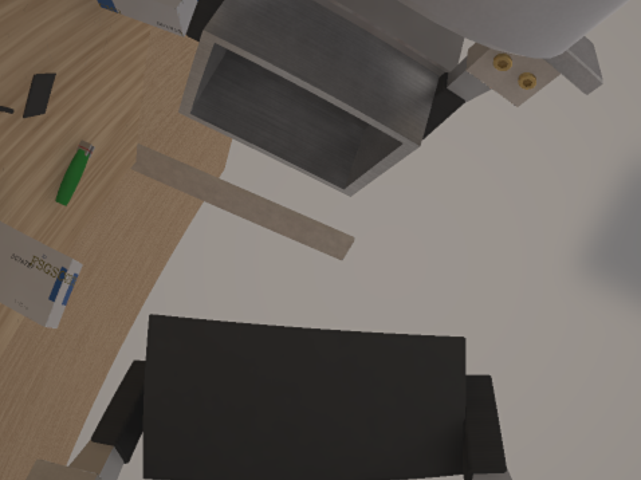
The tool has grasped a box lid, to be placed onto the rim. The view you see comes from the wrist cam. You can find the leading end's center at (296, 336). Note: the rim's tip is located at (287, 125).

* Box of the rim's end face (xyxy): [178, 30, 420, 197]
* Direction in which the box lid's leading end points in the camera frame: [0.02, -0.97, 0.24]
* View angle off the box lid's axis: 85°
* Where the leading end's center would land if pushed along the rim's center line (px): (354, 159)

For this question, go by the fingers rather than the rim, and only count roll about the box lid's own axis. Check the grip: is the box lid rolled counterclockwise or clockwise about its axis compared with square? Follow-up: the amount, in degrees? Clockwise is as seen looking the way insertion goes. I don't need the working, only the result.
24° clockwise

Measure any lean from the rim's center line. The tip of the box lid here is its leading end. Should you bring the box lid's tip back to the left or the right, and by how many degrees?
The right, 15°

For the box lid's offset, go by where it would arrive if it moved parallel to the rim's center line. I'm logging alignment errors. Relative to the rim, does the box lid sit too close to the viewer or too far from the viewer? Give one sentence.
It sits too far from the viewer.

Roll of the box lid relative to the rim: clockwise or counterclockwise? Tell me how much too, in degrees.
8° counterclockwise

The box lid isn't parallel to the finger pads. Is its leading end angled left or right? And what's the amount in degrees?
0°

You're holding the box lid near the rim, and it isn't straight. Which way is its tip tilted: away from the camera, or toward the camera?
toward

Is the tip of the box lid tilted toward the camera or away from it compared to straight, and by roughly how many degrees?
Toward the camera, 4°

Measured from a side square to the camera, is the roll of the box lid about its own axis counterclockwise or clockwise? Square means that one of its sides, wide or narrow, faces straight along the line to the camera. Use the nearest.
Clockwise
